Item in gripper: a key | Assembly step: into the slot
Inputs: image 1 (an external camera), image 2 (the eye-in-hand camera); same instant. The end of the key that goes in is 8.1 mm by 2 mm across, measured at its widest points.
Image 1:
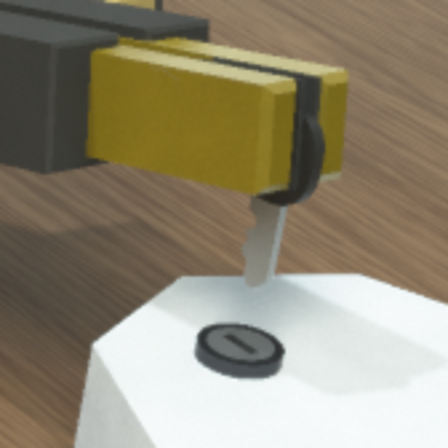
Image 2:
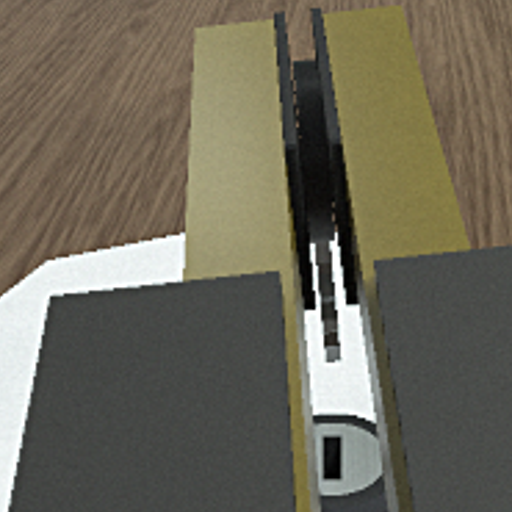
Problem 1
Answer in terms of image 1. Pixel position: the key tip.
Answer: (252, 285)
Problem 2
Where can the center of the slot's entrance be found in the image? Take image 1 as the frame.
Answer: (240, 344)
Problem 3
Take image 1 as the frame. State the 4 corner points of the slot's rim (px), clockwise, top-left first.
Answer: (222, 336), (231, 333), (259, 352), (250, 354)
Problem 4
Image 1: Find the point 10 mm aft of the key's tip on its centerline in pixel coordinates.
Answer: (261, 239)
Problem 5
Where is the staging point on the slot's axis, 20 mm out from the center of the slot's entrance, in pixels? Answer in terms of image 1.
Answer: (258, 257)
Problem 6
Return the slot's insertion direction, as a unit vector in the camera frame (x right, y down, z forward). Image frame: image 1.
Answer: [-0.09, 0.84, 0.53]
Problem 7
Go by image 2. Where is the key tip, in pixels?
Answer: (332, 355)
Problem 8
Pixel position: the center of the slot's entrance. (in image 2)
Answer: (332, 457)
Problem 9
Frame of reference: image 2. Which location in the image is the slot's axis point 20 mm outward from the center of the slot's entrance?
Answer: (326, 314)
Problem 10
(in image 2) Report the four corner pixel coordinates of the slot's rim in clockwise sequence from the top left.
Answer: (323, 436), (341, 436), (341, 480), (321, 480)
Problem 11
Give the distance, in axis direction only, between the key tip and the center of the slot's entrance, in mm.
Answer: 13.9 mm
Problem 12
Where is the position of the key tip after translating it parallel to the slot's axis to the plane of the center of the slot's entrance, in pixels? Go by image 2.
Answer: (337, 455)
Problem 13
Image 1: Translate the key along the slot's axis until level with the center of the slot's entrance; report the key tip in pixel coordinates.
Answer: (240, 345)
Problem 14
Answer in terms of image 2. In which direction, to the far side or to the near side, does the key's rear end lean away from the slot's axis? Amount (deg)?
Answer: near side, 3°
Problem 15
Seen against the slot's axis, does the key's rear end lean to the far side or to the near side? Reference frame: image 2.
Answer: near side
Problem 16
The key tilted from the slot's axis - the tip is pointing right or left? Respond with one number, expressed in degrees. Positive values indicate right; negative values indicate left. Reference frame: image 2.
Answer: 3
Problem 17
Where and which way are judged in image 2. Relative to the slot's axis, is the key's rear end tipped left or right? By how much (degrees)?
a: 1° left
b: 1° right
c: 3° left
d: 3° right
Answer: c
